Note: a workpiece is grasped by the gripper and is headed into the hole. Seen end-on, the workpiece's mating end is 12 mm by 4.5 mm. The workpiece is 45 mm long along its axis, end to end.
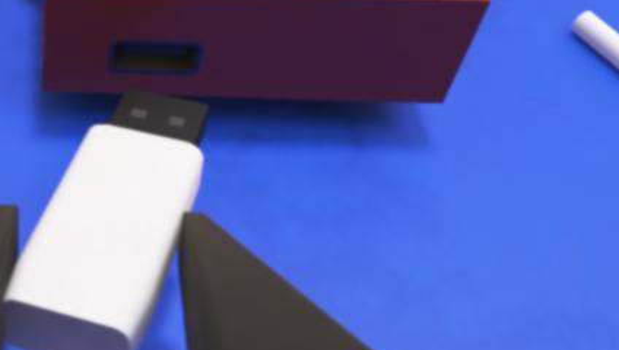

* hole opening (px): (155,57)
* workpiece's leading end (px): (166,108)
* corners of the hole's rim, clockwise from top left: (115,43), (198,46), (193,71), (112,68)
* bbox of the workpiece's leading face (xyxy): [124, 86, 209, 129]
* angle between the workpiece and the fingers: 21 degrees
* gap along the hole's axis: 13.1 mm
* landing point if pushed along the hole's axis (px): (159,47)
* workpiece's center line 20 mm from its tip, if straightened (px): (178,218)
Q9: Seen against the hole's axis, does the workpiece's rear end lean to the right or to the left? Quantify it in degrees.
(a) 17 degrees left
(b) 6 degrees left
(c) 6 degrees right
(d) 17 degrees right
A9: a
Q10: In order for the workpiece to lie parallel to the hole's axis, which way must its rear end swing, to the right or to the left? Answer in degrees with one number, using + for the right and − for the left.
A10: 17
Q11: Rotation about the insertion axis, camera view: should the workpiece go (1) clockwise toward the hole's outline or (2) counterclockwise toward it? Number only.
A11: 1
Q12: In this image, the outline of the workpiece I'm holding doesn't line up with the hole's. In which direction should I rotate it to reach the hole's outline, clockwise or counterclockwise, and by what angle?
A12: Clockwise, 3°.
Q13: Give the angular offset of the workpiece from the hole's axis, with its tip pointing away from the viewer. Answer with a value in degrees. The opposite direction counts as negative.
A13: 12
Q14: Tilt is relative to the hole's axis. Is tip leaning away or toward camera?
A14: away
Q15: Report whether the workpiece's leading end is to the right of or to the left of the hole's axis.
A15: right
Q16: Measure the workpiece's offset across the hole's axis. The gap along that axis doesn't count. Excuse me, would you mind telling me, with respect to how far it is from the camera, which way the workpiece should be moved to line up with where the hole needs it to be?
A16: Farther from the camera
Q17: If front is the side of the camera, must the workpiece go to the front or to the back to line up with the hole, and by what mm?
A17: To the back, 1.9 mm.
